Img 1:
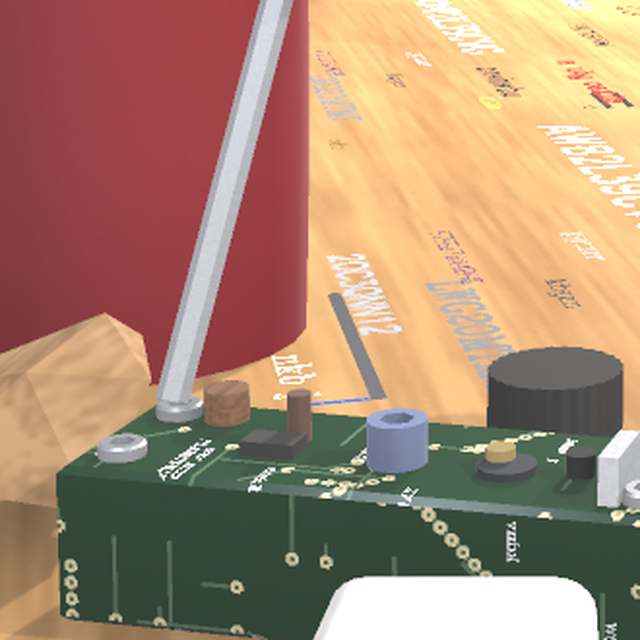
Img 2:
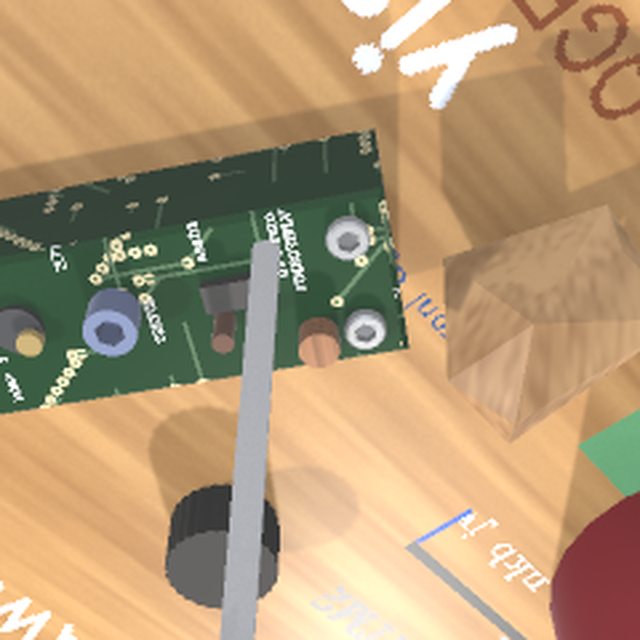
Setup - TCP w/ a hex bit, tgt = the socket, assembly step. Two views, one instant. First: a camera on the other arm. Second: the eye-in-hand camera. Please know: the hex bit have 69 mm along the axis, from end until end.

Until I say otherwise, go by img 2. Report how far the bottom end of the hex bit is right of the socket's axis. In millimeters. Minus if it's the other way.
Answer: +18
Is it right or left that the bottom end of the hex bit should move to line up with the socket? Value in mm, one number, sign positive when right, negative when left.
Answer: -18
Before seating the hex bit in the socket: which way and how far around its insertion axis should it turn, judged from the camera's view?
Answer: counterclockwise 12°
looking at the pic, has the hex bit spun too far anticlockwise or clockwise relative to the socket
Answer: clockwise
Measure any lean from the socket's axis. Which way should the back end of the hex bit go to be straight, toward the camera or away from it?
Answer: Toward the camera, by 22°.
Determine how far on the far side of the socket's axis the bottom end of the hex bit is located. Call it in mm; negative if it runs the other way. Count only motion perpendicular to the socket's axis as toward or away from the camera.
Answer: -19
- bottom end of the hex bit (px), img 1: x=171, y=402
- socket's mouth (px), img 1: x=396, y=418
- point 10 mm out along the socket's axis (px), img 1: x=396, y=339
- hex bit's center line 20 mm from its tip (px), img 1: x=215, y=235
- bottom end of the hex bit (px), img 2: x=266, y=248
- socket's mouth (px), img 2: x=109, y=333
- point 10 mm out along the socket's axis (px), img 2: x=98, y=378
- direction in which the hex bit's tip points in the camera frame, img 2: [0.05, -0.86, 0.51]
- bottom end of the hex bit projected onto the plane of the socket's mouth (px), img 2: x=267, y=232
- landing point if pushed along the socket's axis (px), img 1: x=172, y=432
